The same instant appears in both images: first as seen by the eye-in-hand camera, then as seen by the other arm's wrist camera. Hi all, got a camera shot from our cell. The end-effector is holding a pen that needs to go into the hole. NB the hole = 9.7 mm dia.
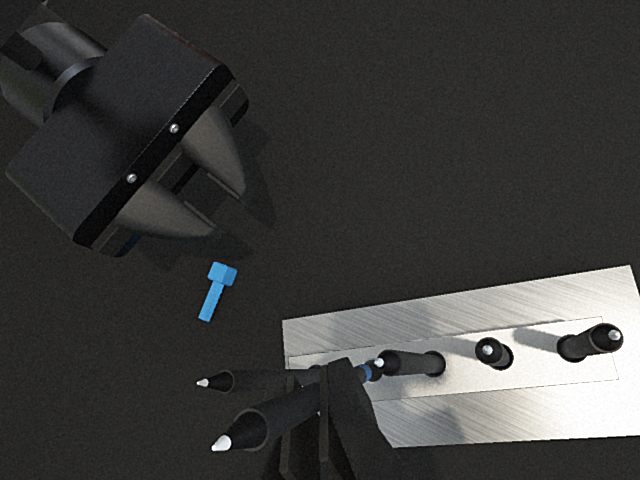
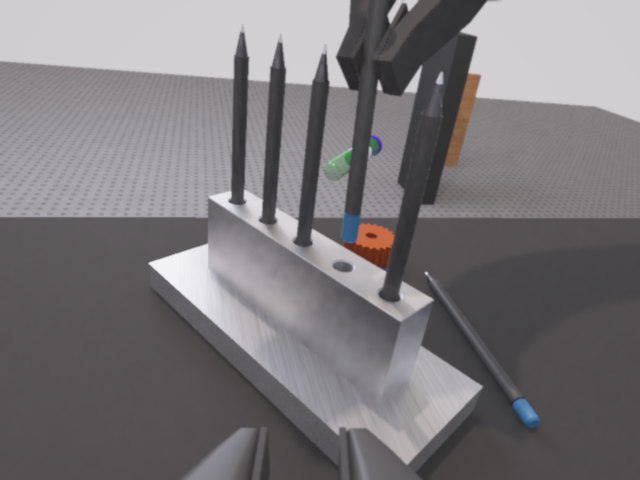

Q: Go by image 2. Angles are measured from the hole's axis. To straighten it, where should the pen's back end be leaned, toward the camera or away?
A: It should be leaned toward the camera.
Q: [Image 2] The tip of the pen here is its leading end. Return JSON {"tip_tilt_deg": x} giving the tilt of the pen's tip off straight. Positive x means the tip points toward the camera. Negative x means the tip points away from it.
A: {"tip_tilt_deg": 7.7}
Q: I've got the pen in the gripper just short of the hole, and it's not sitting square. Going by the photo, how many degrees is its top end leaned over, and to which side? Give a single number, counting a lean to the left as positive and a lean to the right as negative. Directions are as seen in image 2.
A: 2.2°
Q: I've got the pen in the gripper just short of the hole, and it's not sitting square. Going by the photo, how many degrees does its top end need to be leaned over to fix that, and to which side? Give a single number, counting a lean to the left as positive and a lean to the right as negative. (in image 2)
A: -2.2°
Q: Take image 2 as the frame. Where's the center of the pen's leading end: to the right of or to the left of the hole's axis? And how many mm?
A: right, 0.6 mm
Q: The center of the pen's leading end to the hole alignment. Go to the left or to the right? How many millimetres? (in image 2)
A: left, 0.6 mm
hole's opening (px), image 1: (372, 370)
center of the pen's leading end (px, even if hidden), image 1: (363, 372)
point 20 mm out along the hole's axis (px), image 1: (358, 371)
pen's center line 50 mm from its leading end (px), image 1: (336, 386)
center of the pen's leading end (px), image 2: (348, 240)
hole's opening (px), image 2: (343, 265)
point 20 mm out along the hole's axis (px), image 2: (349, 227)
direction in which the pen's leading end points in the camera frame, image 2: [-0.09, 0.92, 0.37]
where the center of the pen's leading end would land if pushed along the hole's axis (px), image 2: (344, 265)
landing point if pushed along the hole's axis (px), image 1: (371, 372)
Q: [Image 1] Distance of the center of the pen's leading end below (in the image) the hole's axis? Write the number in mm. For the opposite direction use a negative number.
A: 0.8
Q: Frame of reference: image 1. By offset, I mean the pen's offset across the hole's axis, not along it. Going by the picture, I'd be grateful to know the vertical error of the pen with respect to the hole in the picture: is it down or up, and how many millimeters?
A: Down, 0.8 mm
